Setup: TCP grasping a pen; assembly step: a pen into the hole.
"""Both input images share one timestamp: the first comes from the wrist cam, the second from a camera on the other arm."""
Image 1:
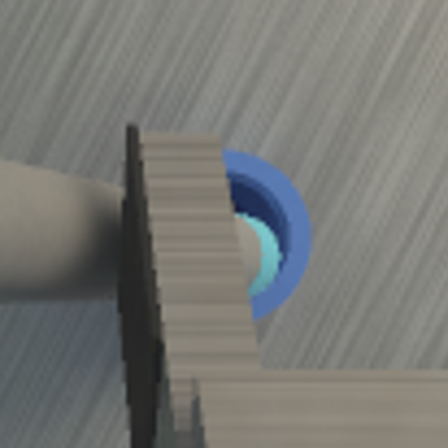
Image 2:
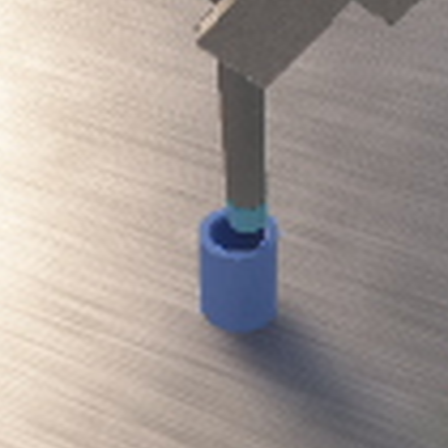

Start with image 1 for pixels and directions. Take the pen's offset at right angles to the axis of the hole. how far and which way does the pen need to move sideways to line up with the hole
1.3 mm left
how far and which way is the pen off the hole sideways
1.3 mm right
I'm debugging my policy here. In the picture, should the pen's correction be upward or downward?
Upward
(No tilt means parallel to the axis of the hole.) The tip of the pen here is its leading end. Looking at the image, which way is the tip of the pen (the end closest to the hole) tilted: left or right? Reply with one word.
right
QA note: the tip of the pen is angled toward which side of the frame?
Right
